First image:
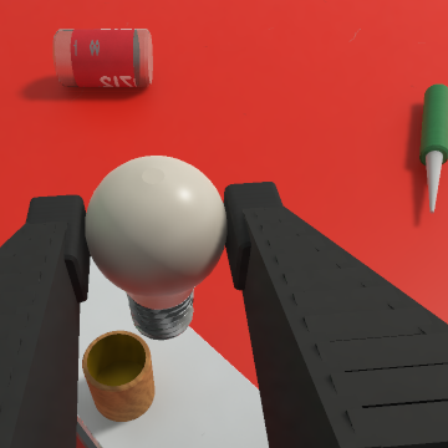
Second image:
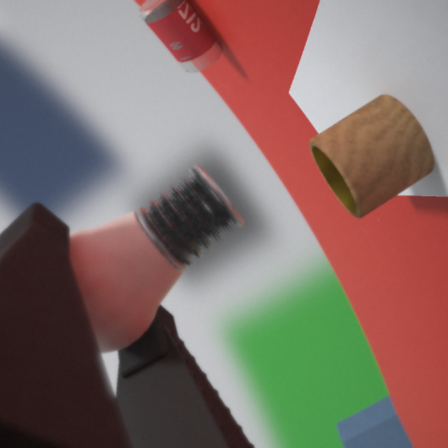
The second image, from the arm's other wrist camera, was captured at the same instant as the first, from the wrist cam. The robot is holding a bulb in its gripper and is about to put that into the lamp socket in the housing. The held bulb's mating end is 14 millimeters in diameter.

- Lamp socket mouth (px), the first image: (116, 358)
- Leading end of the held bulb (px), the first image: (162, 313)
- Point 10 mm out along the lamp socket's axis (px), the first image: (111, 337)
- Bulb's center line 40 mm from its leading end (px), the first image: (153, 180)
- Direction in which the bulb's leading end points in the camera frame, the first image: [0.01, 0.59, 0.81]
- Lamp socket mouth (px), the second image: (334, 179)
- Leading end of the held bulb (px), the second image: (221, 193)
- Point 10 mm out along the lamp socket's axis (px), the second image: (293, 206)
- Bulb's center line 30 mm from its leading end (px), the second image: (93, 293)
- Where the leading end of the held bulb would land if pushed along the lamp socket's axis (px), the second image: (314, 131)
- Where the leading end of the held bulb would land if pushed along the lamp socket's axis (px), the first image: (165, 359)

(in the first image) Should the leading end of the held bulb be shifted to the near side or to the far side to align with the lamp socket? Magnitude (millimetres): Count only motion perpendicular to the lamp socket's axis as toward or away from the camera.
Far side, 2.7 mm

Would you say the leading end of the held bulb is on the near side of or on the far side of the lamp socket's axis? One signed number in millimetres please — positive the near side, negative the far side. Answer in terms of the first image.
2.7

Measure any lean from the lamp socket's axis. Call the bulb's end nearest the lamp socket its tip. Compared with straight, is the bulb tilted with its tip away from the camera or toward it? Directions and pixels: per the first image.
It's tilted with its tip away from the camera.
